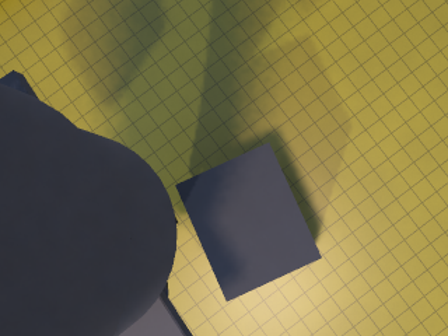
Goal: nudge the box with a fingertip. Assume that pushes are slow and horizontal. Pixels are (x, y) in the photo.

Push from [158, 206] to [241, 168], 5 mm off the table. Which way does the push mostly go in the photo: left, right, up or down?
right

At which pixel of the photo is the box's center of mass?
[252, 218]

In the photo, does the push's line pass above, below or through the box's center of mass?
Above it

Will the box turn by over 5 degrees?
Yes.
